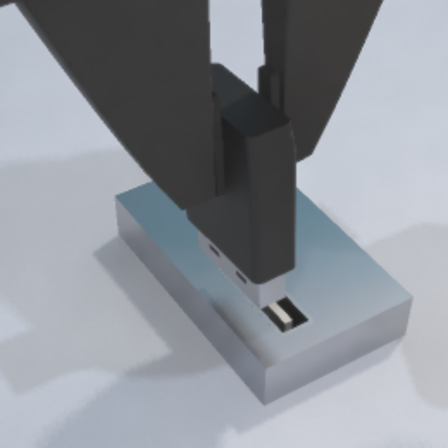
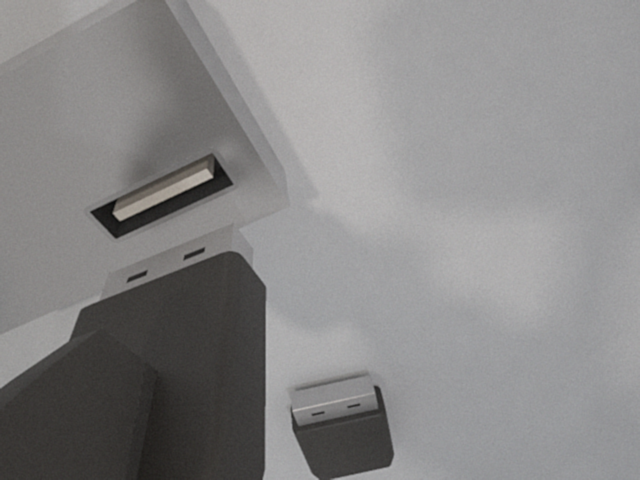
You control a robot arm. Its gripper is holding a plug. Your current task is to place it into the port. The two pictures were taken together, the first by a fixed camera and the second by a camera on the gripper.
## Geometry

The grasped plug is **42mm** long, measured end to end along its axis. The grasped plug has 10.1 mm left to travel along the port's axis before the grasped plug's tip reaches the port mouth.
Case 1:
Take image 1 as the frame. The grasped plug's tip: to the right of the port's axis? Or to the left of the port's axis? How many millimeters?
Left, 5 mm
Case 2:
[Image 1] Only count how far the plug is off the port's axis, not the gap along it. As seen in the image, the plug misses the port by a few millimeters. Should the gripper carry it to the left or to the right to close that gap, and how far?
To the right, 5 mm
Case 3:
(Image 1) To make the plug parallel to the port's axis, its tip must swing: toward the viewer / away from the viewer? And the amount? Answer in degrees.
Away, 2°
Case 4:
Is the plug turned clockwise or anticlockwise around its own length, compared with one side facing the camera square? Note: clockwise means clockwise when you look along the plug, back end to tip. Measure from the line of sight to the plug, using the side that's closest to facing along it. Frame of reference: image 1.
Anticlockwise
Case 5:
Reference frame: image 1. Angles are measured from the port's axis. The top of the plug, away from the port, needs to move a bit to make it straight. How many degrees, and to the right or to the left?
3° to the right
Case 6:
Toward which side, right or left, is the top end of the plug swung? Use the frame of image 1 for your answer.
left
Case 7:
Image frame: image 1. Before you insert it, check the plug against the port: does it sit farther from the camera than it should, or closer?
Closer
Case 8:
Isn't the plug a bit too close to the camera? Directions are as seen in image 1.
Yes
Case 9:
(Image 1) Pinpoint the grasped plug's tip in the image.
x=241, y=272
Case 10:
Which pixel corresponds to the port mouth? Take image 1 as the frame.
x=264, y=293
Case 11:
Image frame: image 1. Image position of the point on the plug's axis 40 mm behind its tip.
x=233, y=109
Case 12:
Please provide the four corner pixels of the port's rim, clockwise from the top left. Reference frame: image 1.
x=221, y=266, x=247, y=255, x=309, y=320, x=282, y=333
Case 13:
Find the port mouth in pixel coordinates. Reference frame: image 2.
x=161, y=198
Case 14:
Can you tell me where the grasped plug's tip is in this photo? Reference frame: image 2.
x=180, y=260
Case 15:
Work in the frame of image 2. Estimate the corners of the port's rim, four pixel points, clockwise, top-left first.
x=88, y=211, x=212, y=152, x=234, y=184, x=115, y=239
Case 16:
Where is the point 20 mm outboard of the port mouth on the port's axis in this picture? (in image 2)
x=144, y=276
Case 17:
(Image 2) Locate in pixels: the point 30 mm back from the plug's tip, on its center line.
x=147, y=431
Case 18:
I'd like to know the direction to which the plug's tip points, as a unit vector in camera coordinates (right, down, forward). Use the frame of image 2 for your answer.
[-0.08, -0.67, 0.74]
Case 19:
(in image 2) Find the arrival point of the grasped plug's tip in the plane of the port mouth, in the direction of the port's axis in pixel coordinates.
x=185, y=224
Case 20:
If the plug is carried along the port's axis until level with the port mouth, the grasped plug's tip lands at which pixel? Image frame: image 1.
x=240, y=305
